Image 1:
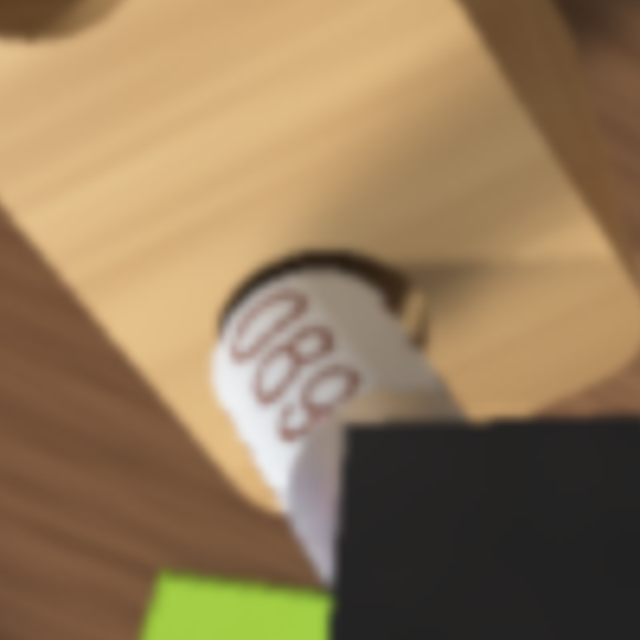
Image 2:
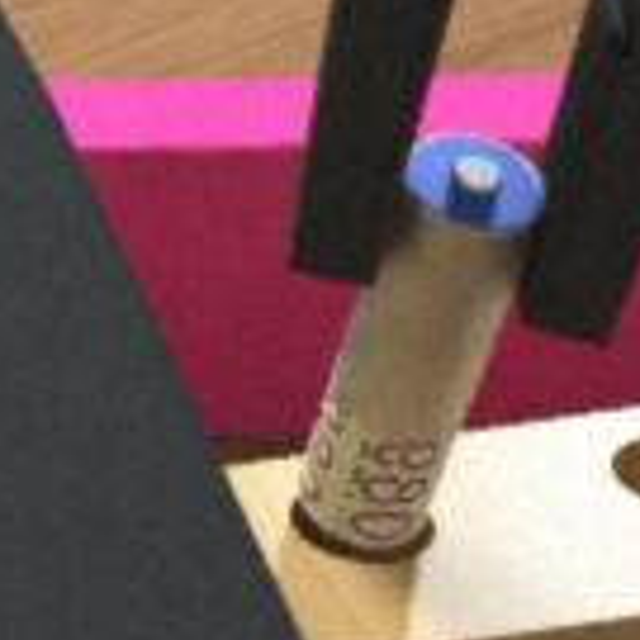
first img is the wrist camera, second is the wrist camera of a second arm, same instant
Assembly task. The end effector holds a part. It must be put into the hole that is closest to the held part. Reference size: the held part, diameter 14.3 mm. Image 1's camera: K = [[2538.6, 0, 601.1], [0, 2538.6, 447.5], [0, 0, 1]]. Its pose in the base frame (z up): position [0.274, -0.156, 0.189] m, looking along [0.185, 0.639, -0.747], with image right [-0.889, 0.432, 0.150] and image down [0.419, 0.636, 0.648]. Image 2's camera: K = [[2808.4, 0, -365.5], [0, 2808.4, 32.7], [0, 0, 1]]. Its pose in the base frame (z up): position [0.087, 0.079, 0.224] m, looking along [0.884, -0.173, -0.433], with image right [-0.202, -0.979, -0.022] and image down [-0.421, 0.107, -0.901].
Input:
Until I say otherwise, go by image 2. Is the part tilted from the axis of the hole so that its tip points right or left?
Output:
Left
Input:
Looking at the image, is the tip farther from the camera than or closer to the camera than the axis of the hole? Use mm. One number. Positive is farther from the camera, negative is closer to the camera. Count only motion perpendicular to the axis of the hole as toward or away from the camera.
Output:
1.5
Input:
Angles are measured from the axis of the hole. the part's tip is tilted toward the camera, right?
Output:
no
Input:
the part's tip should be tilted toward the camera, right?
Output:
yes
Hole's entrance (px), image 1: x=323, y=335
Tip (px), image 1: x=305, y=355
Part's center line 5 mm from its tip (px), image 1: x=326, y=387
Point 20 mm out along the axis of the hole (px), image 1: x=343, y=512
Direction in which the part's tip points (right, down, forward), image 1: [-0.39, -0.49, 0.78]
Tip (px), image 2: x=361, y=498
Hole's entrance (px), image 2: x=362, y=521
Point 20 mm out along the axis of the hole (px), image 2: x=378, y=368
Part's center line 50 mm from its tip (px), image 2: x=474, y=180
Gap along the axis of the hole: 2.0 mm
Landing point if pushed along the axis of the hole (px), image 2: x=360, y=513
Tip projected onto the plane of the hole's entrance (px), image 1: x=303, y=339
